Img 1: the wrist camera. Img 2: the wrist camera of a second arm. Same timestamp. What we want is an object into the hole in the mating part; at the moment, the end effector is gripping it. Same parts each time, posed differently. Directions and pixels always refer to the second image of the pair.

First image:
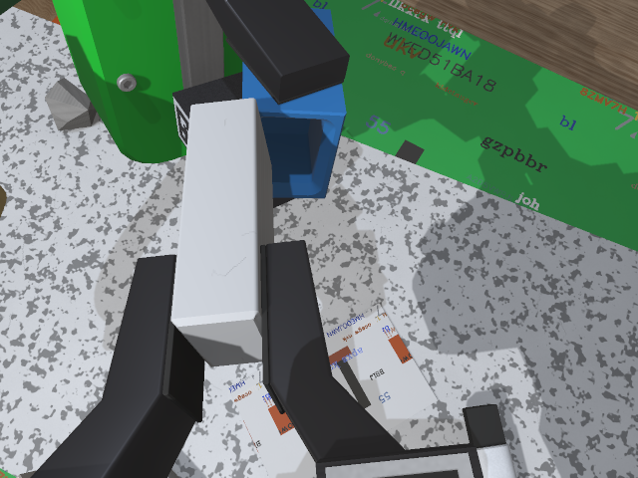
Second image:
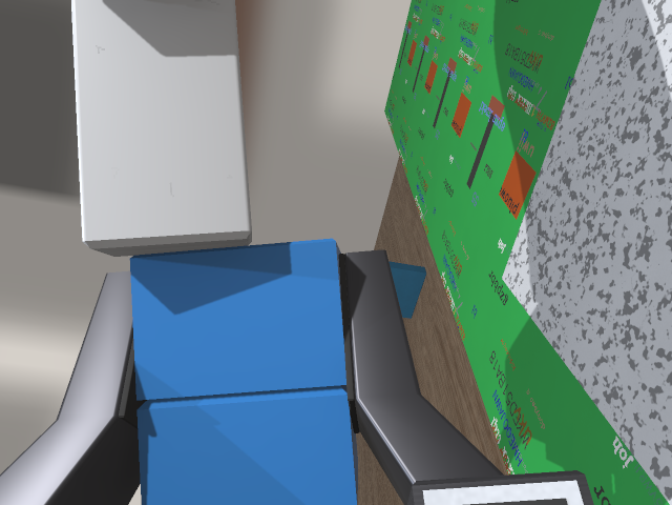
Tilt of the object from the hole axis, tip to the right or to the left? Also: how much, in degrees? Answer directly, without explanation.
0°

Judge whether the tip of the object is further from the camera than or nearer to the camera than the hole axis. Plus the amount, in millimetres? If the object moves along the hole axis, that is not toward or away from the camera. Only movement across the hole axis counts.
Nearer, 9 mm
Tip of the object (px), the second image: [176, 248]
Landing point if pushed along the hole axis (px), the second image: [176, 250]
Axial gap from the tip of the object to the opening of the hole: 0 mm

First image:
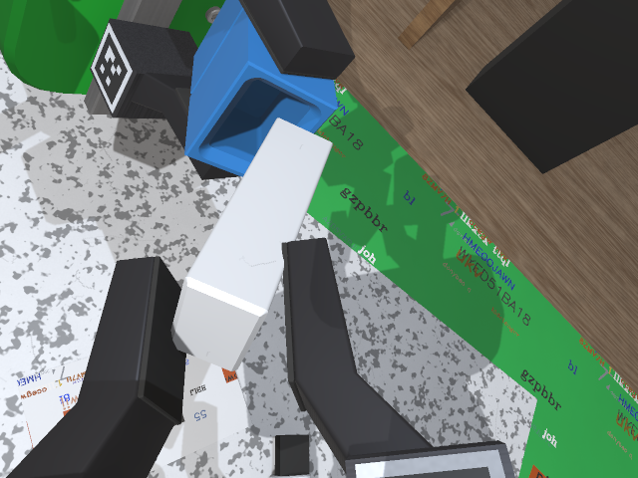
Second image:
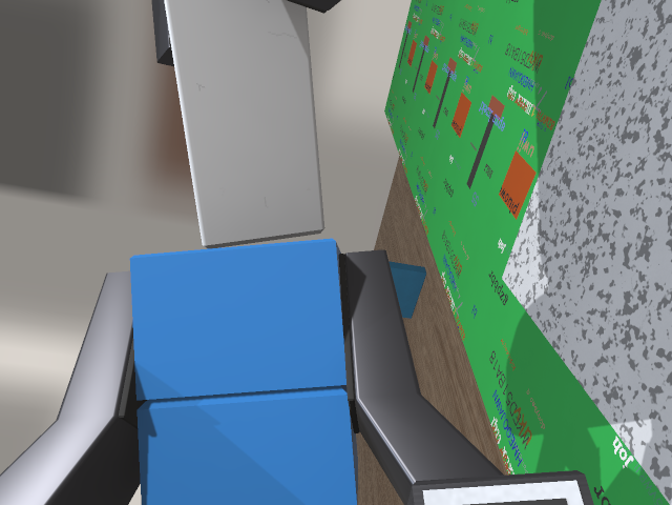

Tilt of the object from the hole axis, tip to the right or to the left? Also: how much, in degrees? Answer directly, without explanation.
Right, 3°

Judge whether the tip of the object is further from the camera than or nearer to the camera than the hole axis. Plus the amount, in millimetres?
Further, 8 mm
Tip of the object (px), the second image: [261, 233]
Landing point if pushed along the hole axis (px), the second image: [263, 256]
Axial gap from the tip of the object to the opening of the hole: 4 mm
